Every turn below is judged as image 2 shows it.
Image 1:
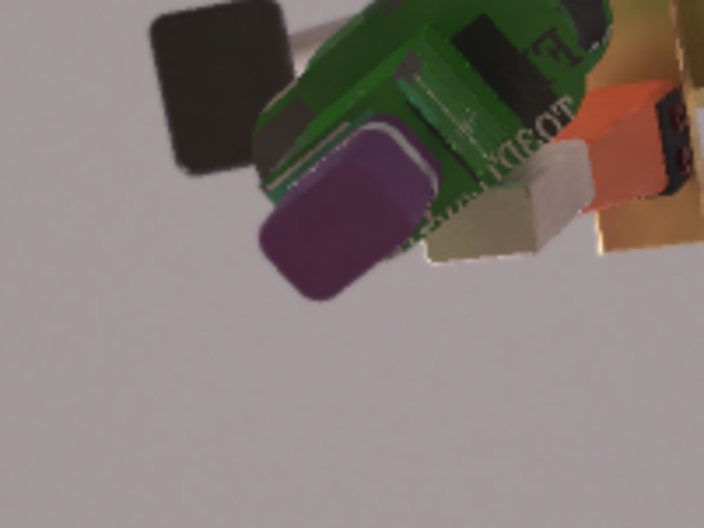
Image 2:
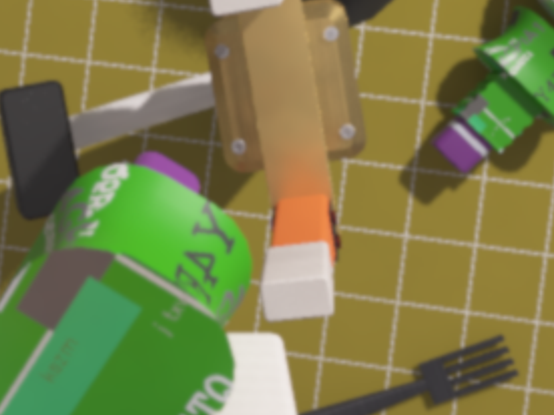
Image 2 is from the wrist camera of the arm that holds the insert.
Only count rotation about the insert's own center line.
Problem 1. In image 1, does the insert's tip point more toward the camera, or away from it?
toward
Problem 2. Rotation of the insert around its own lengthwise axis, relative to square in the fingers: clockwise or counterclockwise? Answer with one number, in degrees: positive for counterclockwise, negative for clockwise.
-30
